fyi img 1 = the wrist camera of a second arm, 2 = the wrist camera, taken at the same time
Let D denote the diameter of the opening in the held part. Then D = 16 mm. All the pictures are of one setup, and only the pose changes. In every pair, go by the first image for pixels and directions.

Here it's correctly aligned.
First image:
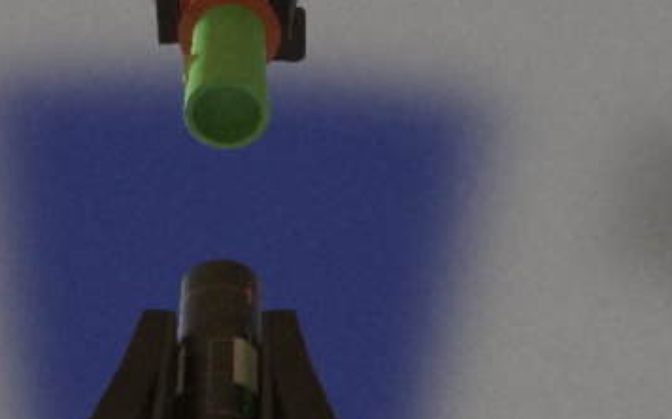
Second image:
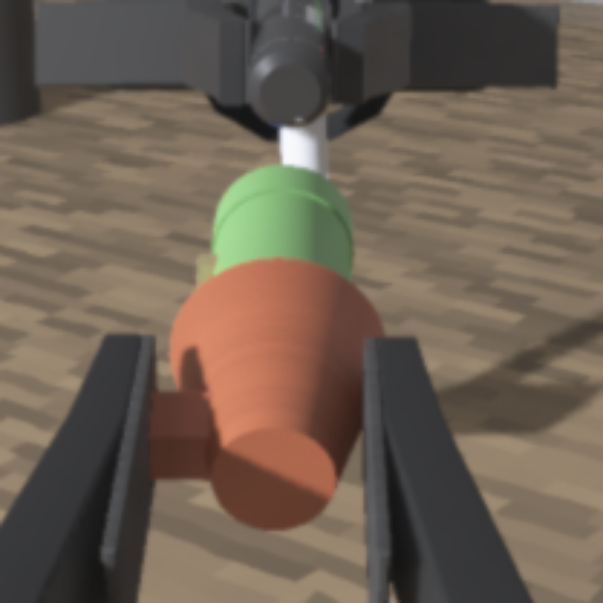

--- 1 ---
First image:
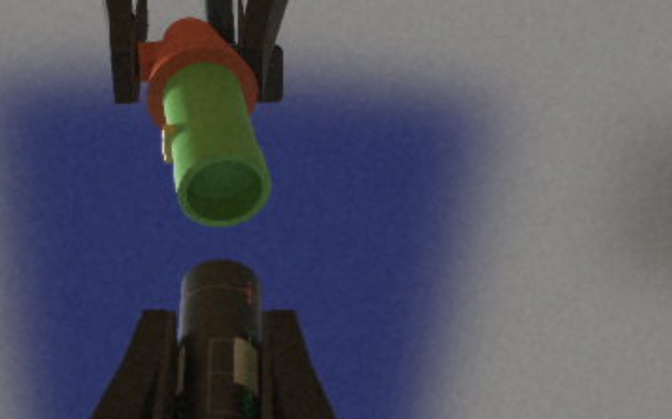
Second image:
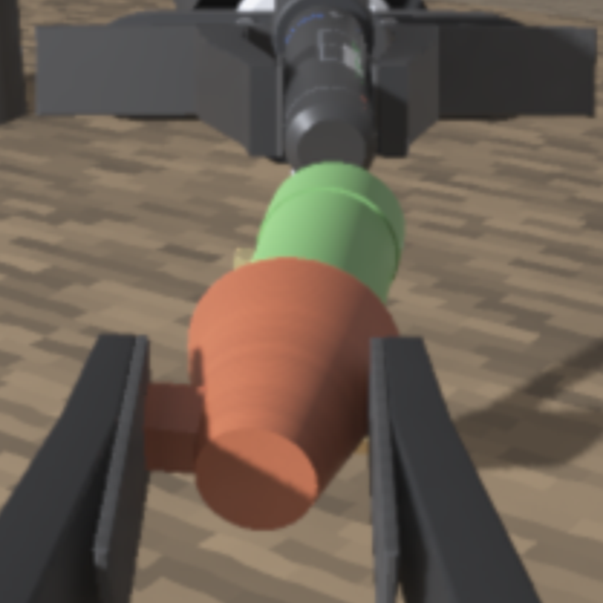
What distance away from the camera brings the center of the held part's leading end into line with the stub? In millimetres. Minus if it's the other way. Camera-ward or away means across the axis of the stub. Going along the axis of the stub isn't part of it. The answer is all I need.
+0.1
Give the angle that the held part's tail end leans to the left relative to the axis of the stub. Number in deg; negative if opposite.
+9
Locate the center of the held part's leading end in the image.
(224, 191)
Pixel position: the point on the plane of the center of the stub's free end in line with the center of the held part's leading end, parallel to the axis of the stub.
(221, 280)

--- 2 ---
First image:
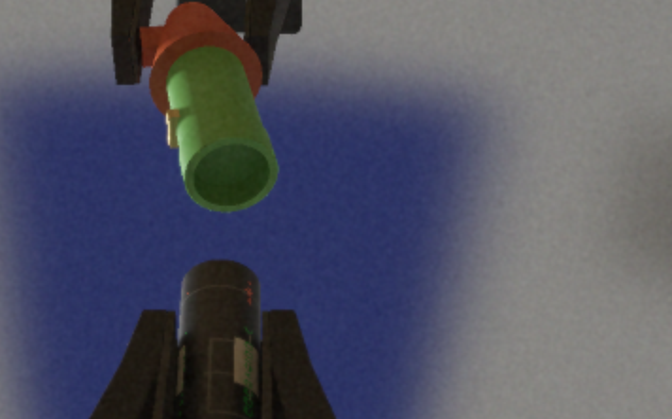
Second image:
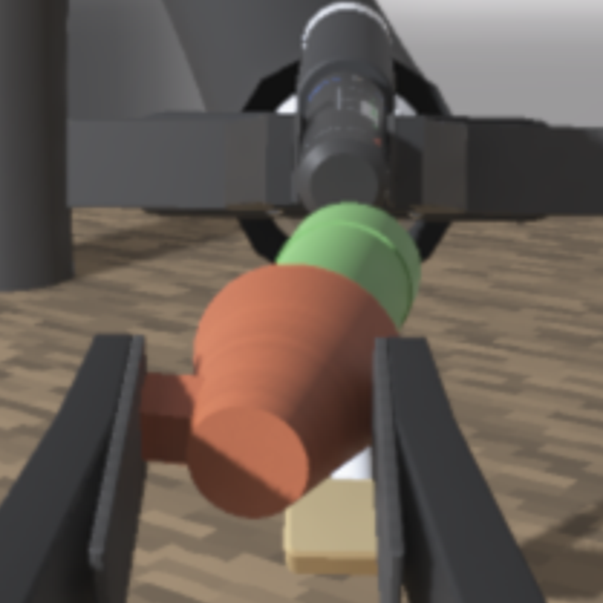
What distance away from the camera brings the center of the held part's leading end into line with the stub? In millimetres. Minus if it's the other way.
+4.6
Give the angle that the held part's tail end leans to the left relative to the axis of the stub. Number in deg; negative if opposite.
+10
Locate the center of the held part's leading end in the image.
(231, 175)
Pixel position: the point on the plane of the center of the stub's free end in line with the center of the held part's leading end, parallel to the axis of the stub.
(229, 263)

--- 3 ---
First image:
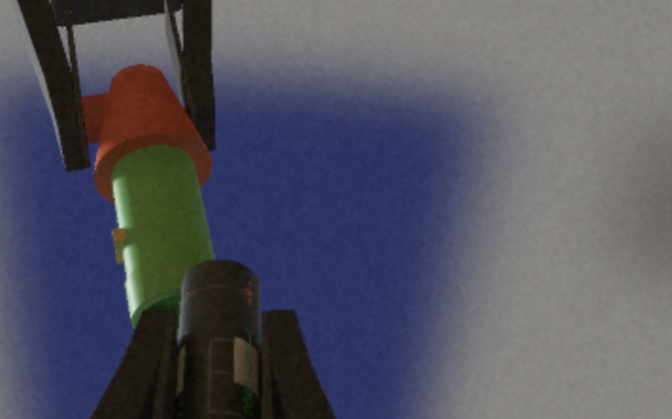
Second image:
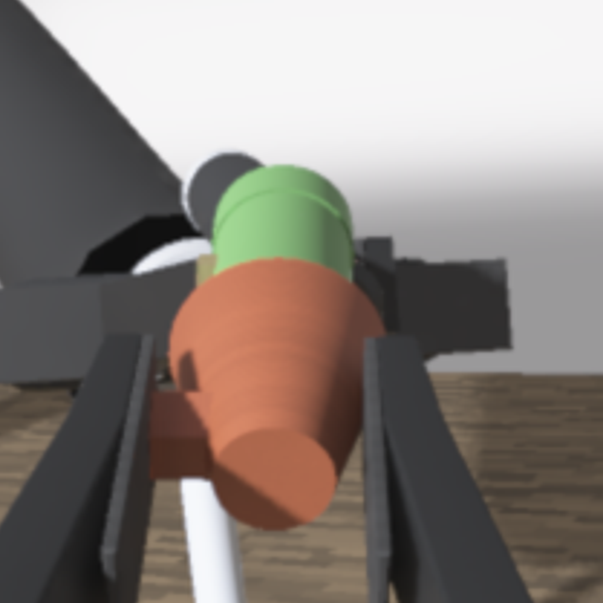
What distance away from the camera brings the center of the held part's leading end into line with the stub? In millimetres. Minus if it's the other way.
-14.4
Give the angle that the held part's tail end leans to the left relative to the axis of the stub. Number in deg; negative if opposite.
+12
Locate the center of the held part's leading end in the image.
(179, 315)
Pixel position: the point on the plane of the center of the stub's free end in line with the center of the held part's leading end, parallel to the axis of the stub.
(178, 331)

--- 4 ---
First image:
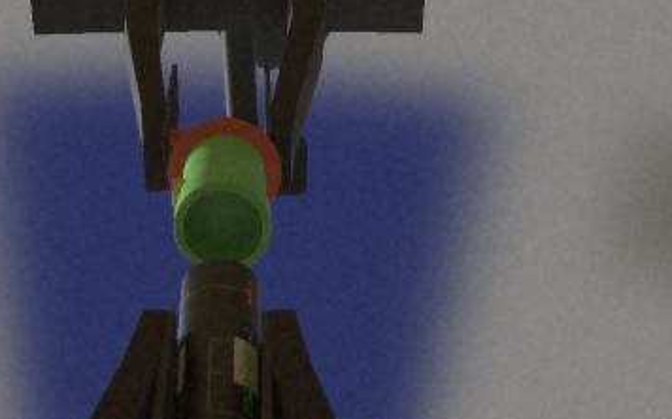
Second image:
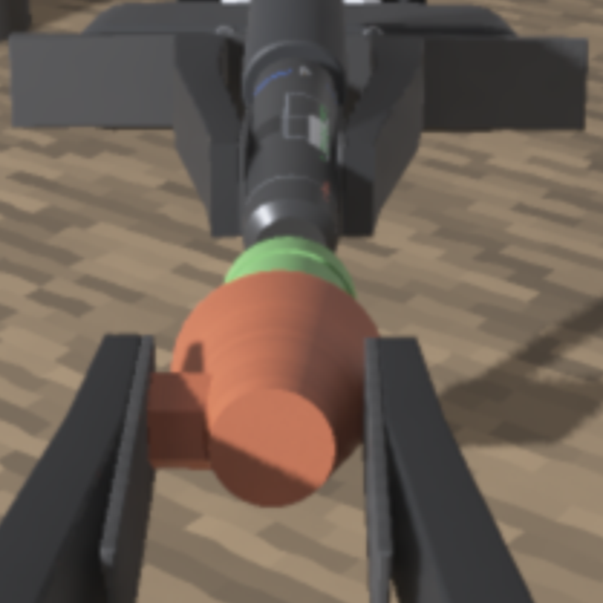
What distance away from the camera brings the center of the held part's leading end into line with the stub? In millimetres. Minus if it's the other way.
+0.4
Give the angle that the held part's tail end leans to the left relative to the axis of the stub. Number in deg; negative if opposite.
0
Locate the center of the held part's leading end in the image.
(222, 228)
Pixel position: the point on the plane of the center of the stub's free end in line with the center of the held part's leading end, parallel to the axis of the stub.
(221, 279)
